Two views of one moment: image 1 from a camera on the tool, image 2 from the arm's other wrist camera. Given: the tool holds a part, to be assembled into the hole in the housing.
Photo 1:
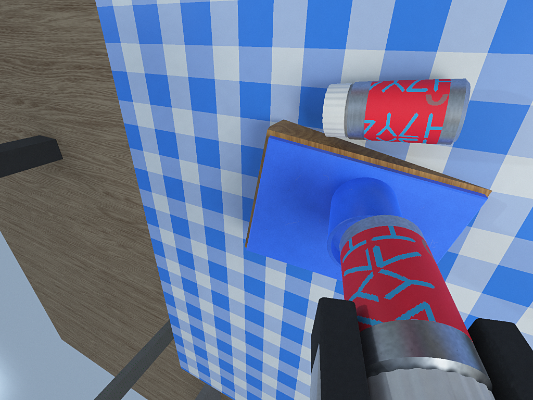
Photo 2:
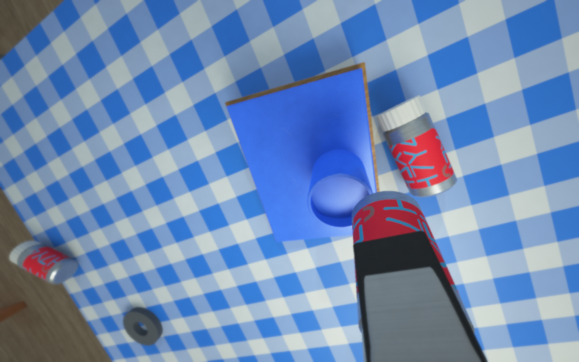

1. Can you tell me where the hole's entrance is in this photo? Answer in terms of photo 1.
(366, 248)
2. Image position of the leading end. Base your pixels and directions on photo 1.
(379, 242)
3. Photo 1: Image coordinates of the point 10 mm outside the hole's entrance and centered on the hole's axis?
(368, 261)
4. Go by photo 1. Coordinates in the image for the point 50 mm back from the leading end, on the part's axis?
(414, 374)
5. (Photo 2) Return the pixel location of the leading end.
(384, 214)
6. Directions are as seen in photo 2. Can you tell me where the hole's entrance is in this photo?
(340, 203)
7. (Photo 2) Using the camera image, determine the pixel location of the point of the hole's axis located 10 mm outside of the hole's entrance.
(340, 212)
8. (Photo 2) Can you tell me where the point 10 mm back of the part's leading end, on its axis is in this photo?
(388, 228)
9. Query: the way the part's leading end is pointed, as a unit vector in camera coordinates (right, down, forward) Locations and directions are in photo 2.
[0.18, -0.55, 0.81]
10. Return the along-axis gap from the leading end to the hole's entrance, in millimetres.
23.2 mm
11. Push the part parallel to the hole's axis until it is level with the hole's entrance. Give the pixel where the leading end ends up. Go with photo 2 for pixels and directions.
(376, 191)
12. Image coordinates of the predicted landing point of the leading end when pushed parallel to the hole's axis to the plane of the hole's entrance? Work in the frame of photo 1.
(374, 212)
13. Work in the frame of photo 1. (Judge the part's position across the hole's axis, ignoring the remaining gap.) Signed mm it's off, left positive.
-5.5 mm
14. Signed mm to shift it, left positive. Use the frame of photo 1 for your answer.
5.5 mm
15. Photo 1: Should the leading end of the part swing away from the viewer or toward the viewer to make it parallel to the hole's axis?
away
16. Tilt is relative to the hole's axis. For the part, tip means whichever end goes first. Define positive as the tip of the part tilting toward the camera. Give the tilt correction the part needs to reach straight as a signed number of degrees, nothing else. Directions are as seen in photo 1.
-6
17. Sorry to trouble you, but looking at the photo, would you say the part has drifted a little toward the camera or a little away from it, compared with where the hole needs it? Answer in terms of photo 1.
toward
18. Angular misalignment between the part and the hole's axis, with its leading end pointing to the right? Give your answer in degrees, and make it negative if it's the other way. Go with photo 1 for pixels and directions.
-4
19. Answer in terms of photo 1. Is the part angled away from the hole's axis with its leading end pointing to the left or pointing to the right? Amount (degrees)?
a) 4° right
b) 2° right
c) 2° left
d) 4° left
d
